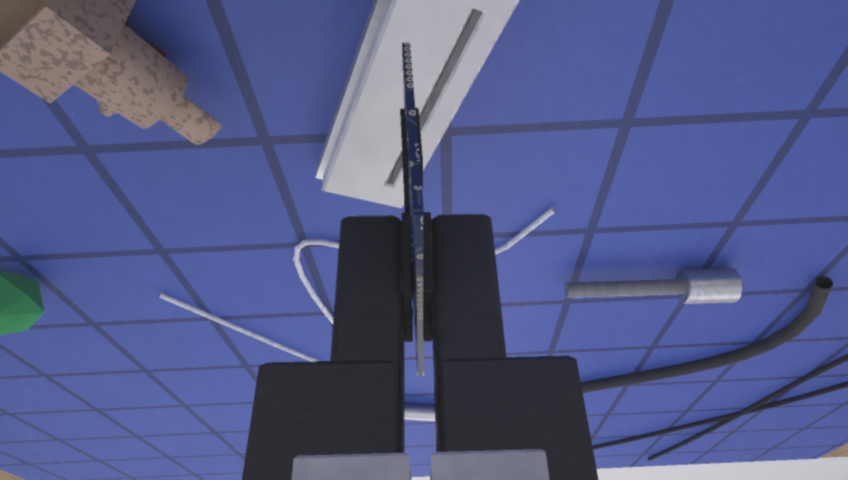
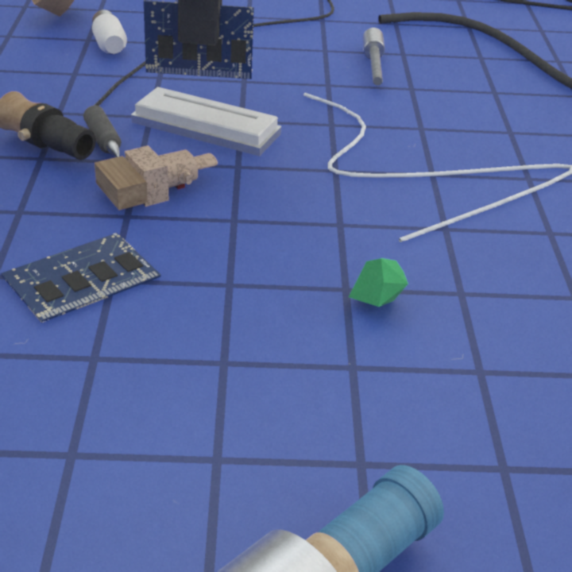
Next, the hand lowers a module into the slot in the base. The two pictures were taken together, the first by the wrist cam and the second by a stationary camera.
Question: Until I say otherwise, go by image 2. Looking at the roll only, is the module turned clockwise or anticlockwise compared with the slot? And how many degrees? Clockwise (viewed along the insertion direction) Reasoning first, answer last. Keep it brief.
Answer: Across its leading end, its midline runs from (147, 72) to (249, 78)
Matched to the slot, that would run from (154, 65) to (245, 86)
So it's rolled about 21° anticlockwise
Final answer: Anticlockwise, 21°
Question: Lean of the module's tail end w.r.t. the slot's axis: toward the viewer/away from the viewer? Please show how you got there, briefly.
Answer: Leading end at (198, 75)
10 mm back along its center line: (198, 59)
If it were straight, that would be at (198, 59)
The difference has a component of 0.3 px away from the viewer
At about 0.72 px/mm, that's 0.3 / 0.72 = 0.4 mm
Its tail end leans asin(0.4 / 10) = 2° that way, so its leading end points toward the viewer
Final answer: Away
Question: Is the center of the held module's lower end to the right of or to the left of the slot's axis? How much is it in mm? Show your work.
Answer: Leading end at (198, 75), slot at (209, 105)
Gap along the axis ≈ 21.5 mm
Pushed straight in, it lands at (199, 108)
Its miss has a component of 10.4 px to the left
Scale that way ≈ 1.67 px/mm
Offset = 10.4 / 1.67 = 6.2 mm
Final answer: Left, 6.2 mm
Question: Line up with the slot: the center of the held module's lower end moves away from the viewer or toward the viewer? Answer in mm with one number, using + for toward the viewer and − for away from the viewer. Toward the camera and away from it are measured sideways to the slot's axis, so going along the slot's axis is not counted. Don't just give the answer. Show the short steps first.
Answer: Image 2: leading end at (198, 75), slot at (209, 105)
Image 1: leading end at (409, 155), slot at (426, 112)
Let g be the gap along the axis, d the offset away from image 2's camera, and s the offset to the right in image 2
s ≈ -6.2 mm
In image 2 it looks 17.3 mm out along the axis: 0.89 g + 0.45 d = 17.3
In image 1 it looks -4.6 mm across the axis (right is positive): 1.0 d + 0.07 s = -4.6
Solving: g = 21.5 mm, d = -4.2 mm
Final answer: -4.2
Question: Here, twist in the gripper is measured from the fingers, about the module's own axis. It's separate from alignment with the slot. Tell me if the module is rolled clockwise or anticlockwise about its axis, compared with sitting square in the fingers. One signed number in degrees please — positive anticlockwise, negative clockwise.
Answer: 0
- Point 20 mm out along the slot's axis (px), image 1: (429, 167)
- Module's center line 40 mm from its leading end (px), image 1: (419, 303)
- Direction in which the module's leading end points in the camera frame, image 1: [-0.07, -0.81, 0.58]
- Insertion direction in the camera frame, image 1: [-0.04, -0.81, 0.58]
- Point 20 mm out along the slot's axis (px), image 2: (209, 75)
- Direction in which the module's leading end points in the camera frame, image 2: [-0.05, 0.82, 0.58]
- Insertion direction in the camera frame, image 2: [-0.05, 0.80, 0.60]
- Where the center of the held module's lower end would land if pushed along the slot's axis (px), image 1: (408, 95)
